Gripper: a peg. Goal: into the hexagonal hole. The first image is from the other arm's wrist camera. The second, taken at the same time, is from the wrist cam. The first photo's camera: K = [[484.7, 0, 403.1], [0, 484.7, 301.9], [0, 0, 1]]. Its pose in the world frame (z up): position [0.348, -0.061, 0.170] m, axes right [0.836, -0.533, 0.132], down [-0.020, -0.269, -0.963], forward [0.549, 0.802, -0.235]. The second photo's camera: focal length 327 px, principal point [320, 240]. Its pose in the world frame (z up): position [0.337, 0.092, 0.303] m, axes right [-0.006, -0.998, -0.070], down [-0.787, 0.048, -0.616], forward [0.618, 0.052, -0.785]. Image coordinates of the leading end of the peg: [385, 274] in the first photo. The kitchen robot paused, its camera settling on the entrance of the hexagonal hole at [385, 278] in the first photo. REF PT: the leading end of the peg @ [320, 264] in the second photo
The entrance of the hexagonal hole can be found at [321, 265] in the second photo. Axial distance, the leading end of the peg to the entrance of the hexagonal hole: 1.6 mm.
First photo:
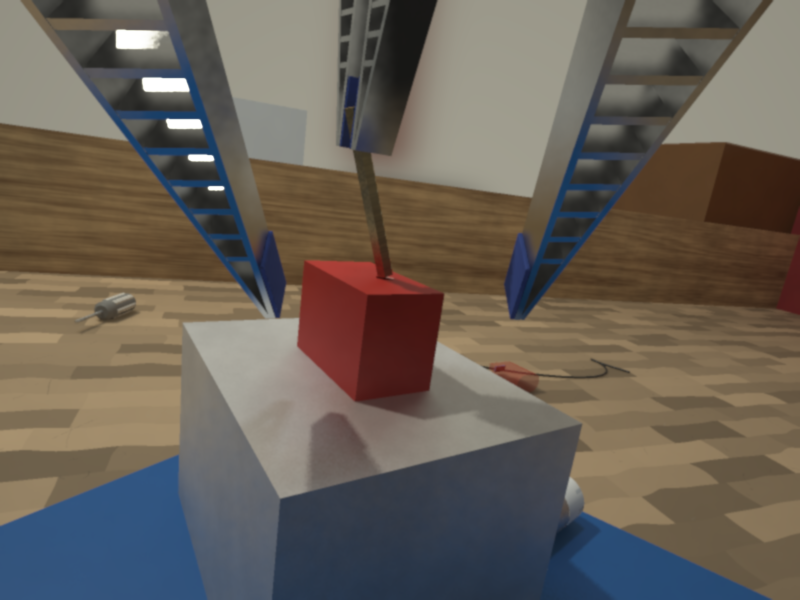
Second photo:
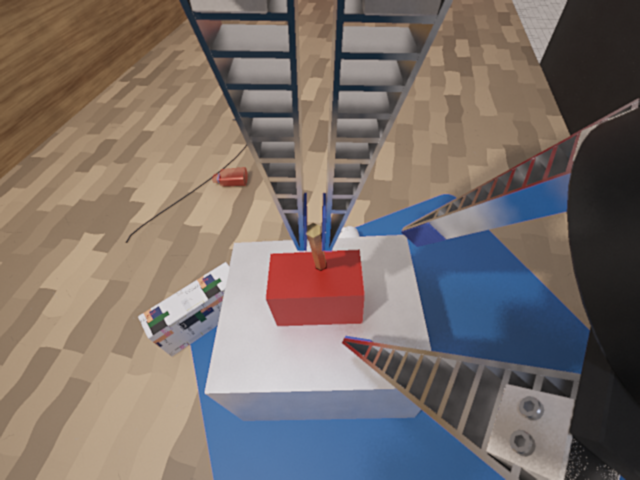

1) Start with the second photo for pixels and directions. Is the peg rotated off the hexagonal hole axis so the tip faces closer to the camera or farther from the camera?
Farther
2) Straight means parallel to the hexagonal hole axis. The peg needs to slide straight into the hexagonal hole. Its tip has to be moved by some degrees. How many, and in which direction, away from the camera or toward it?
20.0 degrees, toward the camera.
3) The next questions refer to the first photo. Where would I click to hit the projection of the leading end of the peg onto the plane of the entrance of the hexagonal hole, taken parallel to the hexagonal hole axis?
[384, 278]
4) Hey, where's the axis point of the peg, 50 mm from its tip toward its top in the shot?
[361, 146]
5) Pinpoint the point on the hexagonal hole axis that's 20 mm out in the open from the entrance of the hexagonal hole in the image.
[391, 228]
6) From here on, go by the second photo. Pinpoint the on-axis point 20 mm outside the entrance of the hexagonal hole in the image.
[318, 246]
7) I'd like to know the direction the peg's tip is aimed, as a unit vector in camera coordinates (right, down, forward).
[0.06, 0.31, 0.95]
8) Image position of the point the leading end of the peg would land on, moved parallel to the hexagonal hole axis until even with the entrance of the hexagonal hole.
[321, 266]
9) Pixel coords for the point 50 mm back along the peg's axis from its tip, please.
[315, 239]
